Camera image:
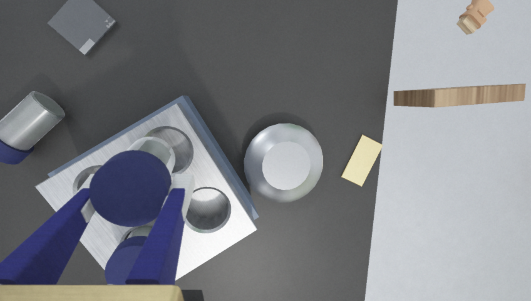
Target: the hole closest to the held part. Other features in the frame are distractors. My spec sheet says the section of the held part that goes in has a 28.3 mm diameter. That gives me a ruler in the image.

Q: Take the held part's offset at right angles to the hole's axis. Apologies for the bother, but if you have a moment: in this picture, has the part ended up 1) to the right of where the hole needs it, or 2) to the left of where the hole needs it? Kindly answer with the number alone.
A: 2

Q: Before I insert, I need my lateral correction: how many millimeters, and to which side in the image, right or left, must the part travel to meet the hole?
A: 7 mm, right

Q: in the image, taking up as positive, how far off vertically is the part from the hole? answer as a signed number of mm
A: -1 mm

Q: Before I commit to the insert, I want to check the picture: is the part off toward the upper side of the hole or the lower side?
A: It's off toward the lower side in the picture.

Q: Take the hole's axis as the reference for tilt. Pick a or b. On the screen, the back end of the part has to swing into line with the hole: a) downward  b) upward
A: b

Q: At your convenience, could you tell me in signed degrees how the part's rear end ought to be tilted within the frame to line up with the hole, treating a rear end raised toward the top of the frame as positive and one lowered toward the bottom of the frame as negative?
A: +6°

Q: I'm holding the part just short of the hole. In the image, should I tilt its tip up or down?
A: Down
